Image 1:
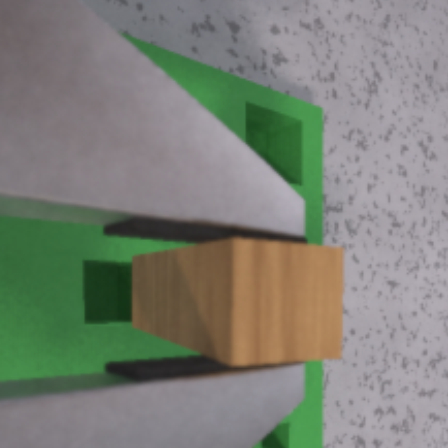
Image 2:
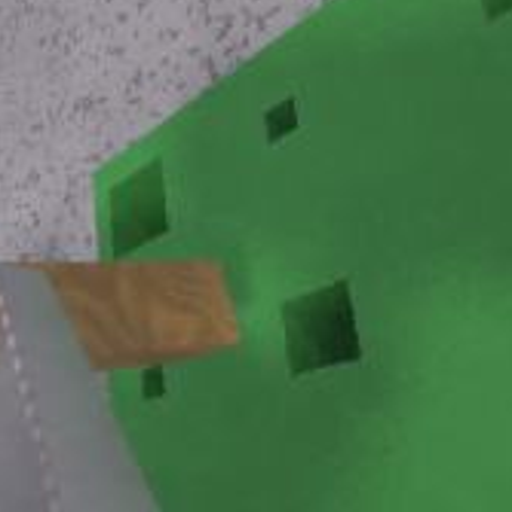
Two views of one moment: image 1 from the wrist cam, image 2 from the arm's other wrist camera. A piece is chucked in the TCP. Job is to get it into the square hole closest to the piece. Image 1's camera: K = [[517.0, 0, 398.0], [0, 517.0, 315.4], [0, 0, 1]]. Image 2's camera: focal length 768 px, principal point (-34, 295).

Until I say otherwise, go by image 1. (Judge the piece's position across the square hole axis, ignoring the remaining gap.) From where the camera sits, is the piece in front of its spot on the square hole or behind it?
in front
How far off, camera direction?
2 mm too close to the camera.
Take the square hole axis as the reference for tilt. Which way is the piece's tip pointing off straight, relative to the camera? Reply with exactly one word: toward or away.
away
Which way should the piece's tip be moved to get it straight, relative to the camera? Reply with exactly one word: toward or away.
toward
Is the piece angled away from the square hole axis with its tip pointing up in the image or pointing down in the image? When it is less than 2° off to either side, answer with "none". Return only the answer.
none
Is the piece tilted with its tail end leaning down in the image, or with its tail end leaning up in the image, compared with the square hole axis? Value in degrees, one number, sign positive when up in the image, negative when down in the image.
-1
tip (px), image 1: (170, 292)
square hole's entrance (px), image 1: (118, 292)
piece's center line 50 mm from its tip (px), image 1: (281, 302)
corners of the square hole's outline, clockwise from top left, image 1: (84, 259), (149, 263), (150, 322), (84, 324)
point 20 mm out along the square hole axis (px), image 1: (158, 292)
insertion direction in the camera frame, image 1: [-0.76, -0.02, 0.65]
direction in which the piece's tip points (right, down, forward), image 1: [-0.60, -0.06, 0.80]
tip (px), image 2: (198, 313)
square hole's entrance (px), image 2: (317, 329)
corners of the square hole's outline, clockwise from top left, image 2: (279, 303), (345, 278), (360, 357), (290, 376)
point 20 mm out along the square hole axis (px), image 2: (234, 311)
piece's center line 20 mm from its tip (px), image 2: (103, 318)
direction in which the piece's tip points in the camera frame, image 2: [0.85, -0.03, 0.53]
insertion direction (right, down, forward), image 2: [0.88, 0.16, 0.44]
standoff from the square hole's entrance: 28 mm
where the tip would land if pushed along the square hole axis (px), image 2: (319, 337)
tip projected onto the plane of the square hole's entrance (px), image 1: (111, 292)
